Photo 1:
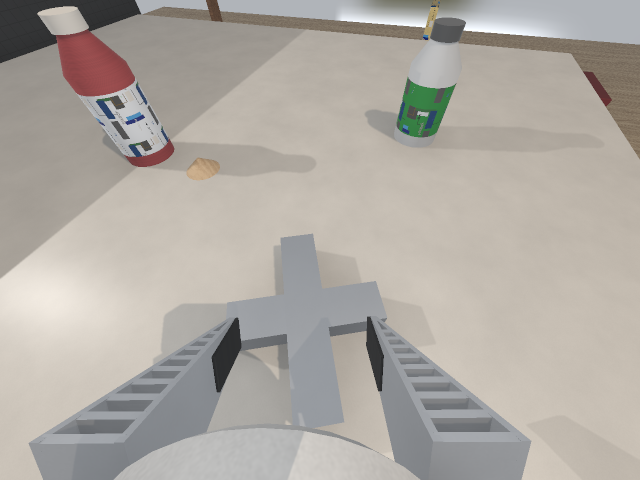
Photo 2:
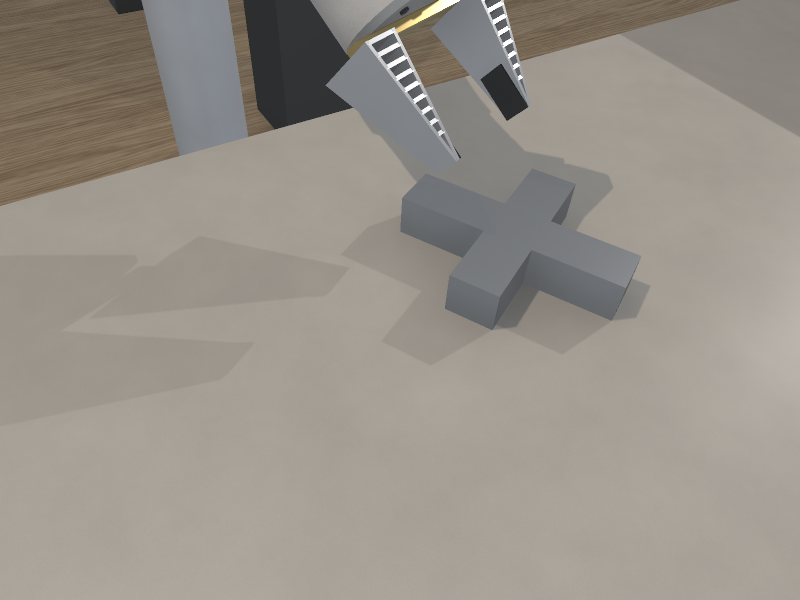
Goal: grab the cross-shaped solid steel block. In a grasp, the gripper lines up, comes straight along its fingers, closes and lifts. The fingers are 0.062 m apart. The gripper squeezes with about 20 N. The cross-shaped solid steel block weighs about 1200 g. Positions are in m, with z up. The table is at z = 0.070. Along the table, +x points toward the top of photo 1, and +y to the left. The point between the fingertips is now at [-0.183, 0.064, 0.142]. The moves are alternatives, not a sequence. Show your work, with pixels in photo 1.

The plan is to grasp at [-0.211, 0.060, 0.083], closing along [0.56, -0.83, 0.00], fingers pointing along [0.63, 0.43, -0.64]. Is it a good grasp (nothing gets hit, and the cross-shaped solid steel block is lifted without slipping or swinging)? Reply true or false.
Open fingertips: [270, 439] and [353, 371]
Their height above the table: 0.013 m
Way in: clear.
The fingers overlap it by 0.021 m from their tips.
Width at the pads: 0.036 m
Once gripped, the pads press on it about 15° from head-on.
Weight: about 1200 g
Center of mass: [306, 316]
That's more twist than the pads can resist.
Answer: false

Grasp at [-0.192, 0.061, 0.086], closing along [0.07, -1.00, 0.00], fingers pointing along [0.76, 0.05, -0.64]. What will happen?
Open fingertips: [265, 372] and [359, 365]
Their height above the table: 0.016 m
Way in: clear.
The fingers overlap it by 0.025 m from their tips.
Width at the pads: 0.030 m
Once gripped, the pads press on it about 5° from head-on.
Weight: about 1200 g
Center of mass: [306, 316]
That's more twist than the pads can resist.
Answer: It swings in the fingers, since they grip too far from its center of mass.
